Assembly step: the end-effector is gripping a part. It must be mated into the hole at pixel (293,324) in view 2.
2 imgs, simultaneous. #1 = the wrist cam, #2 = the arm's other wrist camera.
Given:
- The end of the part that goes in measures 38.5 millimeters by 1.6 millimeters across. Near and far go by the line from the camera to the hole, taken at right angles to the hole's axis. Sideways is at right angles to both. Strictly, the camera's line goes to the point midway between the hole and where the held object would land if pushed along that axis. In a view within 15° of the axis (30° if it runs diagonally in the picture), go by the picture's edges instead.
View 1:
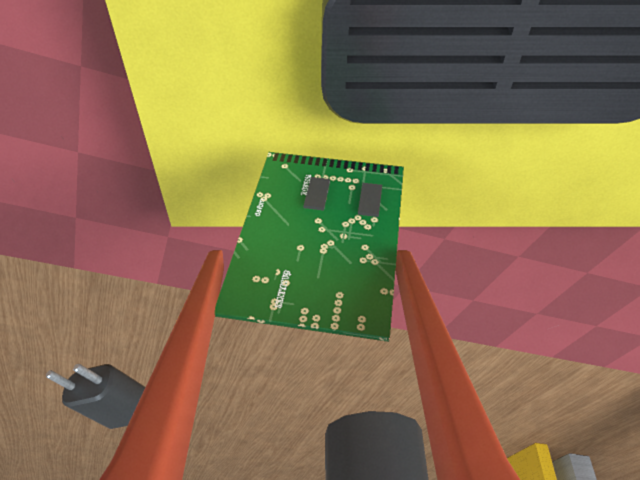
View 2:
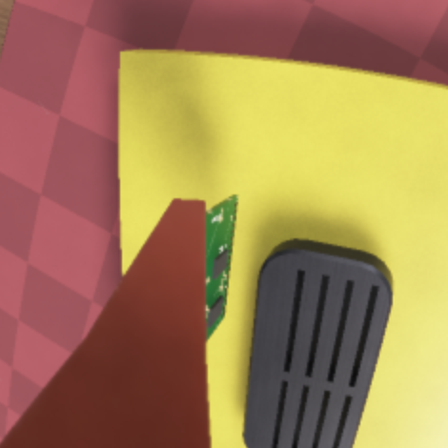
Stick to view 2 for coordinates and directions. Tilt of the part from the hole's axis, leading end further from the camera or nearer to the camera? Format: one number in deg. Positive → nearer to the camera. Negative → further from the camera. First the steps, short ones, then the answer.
Leading end at [229, 257]
20 mm back along its center line: [210, 277]
If it were straight, that would be at [205, 287]
The difference has a component of 10.8 px nearer to the camera
At about 3.13 px/mm, that's 10.8 / 3.13 = 3.5 mm
Its rear end leans asin(3.5 / 20) = 10° that way, so its leading end points further from the camera
Answer: -10
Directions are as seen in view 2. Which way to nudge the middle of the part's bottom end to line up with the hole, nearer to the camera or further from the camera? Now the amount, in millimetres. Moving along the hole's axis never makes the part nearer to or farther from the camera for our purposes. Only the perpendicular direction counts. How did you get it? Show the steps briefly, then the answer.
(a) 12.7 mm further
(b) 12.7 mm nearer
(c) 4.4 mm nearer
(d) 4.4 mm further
View 2: leading end at [229, 257], hole at [293, 324]
View 1: leading end at [335, 160], hole at [420, 85]
Let g be the gap along the axis, d the offset away from view 2's camera, and s the offset to the right in view 2
s ≈ -27.6 mm
In view 2 it looks -11.2 mm out along the axis: 0.55 g + 0.82 d + 0.12 s = -11.2
In view 1 it looks -27.3 mm across the axis (right is positive): 0.78 d + 0.63 s = -27.3
Solving: g = 4.6 mm, d = -12.7 mm
Answer: a
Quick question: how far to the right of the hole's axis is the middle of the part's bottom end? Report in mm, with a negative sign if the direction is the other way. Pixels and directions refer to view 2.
-27.6
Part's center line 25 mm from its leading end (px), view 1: [322, 223]
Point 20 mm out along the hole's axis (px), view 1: [431, 135]
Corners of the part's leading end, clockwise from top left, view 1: [269, 151], [403, 166], [403, 170], [269, 155]
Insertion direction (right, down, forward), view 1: [0.00, -0.77, 0.64]
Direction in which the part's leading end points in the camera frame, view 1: [0.17, -0.73, 0.67]
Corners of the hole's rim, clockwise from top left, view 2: [297, 269], [305, 271], [289, 372], [283, 371]
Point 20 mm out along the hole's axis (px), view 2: [279, 359]
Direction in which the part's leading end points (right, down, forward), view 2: [0.22, -0.32, 0.92]
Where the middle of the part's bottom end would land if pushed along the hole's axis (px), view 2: [234, 250]
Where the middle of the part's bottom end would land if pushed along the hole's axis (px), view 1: [334, 148]
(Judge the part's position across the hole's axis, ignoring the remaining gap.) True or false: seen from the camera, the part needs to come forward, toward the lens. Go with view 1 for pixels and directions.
True
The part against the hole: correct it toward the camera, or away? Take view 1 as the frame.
toward the camera
